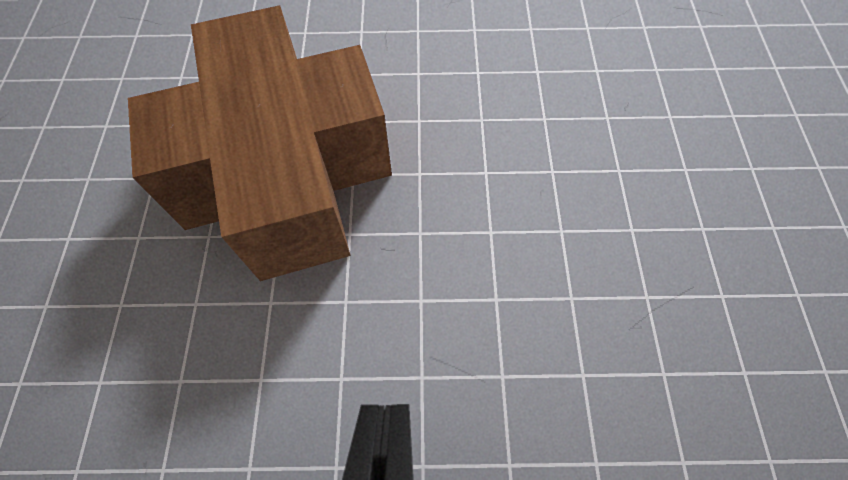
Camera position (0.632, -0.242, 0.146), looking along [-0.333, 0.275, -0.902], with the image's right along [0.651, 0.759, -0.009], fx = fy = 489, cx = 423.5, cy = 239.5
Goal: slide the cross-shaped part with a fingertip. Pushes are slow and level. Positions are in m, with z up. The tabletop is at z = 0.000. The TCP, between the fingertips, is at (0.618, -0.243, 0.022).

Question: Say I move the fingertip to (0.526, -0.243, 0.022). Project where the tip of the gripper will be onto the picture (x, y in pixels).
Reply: (196, 181)

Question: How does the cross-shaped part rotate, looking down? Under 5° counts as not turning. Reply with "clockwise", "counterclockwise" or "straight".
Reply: clockwise

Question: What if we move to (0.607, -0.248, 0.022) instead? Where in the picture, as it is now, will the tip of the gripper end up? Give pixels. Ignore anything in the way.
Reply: (341, 406)

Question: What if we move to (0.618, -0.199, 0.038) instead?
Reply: (527, 292)

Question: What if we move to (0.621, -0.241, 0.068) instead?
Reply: (390, 412)
